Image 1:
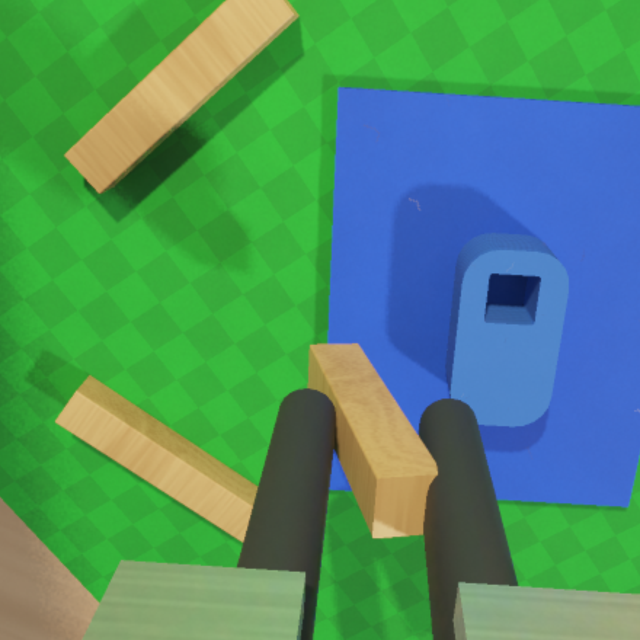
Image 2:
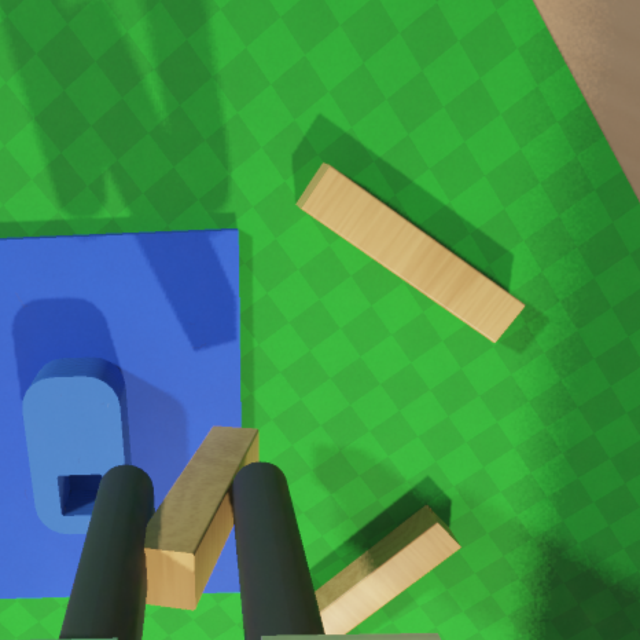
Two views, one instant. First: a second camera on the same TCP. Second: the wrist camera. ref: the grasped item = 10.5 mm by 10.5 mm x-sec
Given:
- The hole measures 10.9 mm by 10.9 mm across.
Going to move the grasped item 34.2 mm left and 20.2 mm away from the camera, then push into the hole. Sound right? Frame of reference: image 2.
No. Swing the grasped item's back end 14.6° right and 2.1° toward the camera, pivoting on its leading end. Then make that move, and push it straight in.
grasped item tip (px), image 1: (333, 367)
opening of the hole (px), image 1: (512, 299)
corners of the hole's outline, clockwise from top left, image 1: (489, 273), (541, 276), (534, 325), (483, 322)
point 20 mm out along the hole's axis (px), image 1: (527, 330)
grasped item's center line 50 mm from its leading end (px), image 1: (398, 488)
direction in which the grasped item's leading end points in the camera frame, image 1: [-0.24, -0.41, 0.88]
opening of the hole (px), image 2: (81, 495)
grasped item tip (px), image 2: (235, 449)
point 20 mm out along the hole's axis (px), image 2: (69, 535)
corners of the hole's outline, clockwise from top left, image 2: (56, 475), (102, 474), (106, 514), (61, 516)
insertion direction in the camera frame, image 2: [0.01, -0.41, 0.91]
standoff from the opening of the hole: 8.8 mm
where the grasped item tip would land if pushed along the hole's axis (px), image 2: (233, 434)
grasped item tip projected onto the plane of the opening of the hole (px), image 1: (335, 352)

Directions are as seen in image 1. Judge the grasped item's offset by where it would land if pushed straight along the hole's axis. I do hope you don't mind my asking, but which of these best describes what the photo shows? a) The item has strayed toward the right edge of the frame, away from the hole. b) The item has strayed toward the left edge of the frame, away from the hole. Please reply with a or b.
b

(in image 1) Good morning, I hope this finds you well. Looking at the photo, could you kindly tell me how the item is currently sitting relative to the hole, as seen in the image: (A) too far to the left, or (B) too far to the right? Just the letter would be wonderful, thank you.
A
